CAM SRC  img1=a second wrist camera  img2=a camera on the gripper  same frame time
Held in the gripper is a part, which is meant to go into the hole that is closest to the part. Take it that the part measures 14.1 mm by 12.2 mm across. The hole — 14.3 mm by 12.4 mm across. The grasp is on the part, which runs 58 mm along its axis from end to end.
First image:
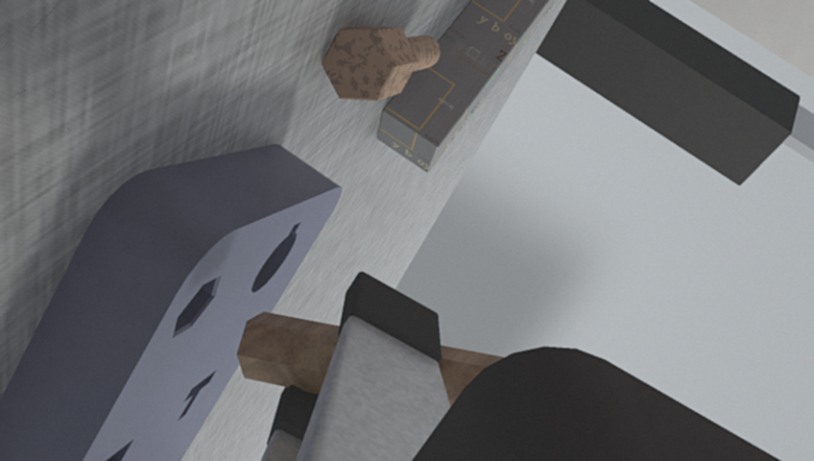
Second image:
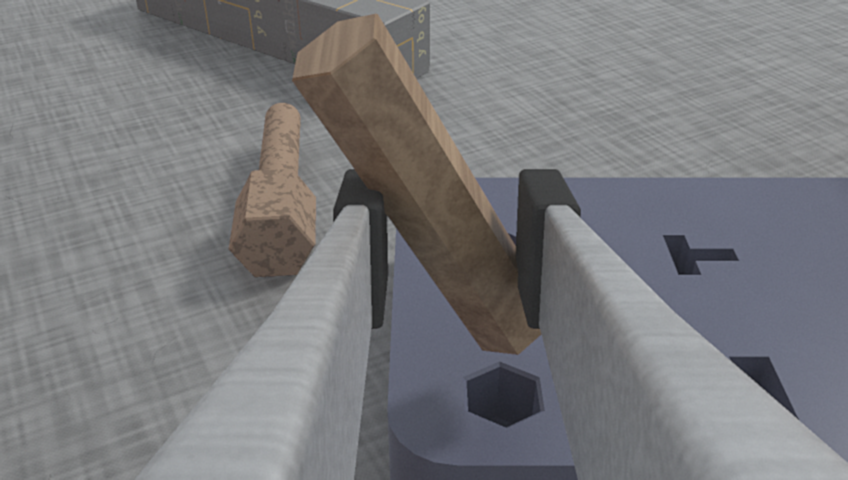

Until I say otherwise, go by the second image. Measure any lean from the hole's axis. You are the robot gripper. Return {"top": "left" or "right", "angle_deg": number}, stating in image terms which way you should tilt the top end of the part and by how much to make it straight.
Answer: {"top": "right", "angle_deg": 26}
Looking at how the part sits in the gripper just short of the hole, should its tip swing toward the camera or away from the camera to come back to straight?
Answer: Its tip should swing 9° toward the camera.
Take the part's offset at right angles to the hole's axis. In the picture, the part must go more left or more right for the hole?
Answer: More left
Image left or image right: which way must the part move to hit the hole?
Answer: Image left
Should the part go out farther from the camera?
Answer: No
